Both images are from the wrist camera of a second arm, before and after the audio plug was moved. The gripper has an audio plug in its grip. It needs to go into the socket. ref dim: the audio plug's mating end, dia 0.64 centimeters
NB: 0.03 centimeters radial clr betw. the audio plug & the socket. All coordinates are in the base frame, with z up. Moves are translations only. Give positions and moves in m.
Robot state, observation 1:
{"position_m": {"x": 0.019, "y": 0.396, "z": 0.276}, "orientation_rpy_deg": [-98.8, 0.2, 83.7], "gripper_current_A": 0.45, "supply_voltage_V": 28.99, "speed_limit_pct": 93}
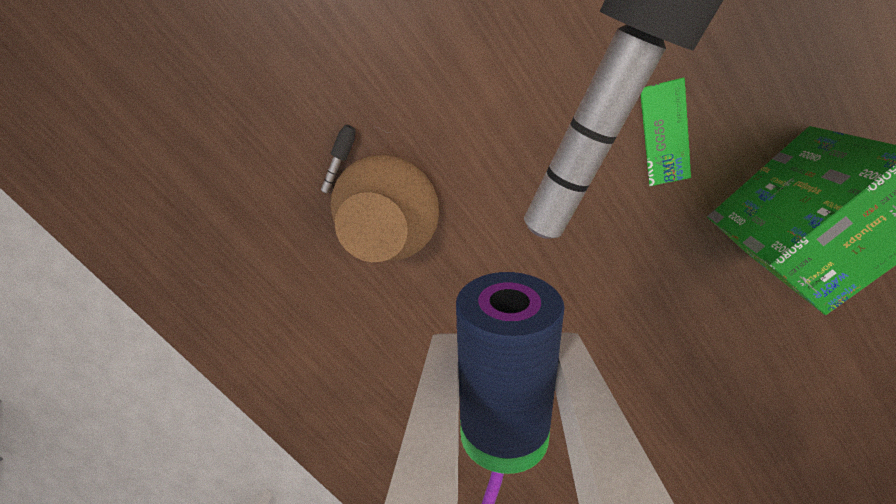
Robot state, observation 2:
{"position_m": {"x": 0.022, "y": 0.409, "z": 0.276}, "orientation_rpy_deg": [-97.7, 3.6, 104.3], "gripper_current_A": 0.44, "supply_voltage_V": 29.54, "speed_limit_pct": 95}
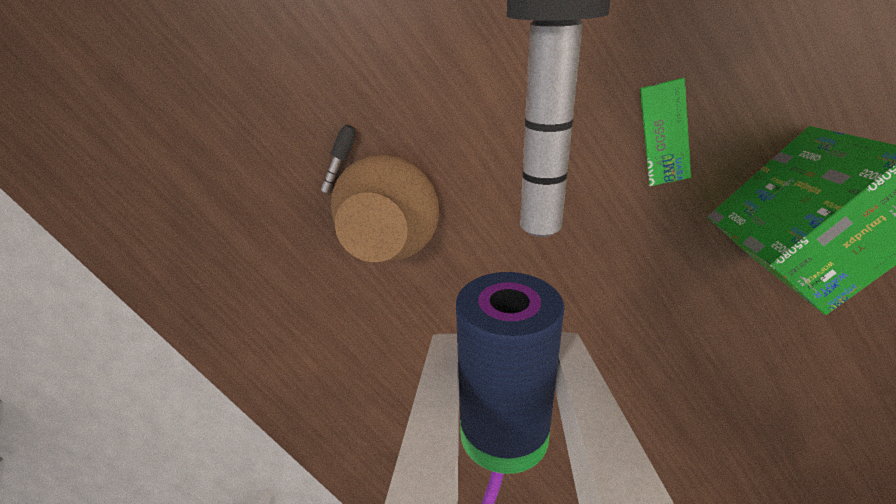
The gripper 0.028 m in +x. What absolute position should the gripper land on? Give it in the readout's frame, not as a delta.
{"x": 0.050, "y": 0.409, "z": 0.276}
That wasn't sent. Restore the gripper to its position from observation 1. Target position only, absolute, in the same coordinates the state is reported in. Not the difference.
{"x": 0.019, "y": 0.396, "z": 0.276}
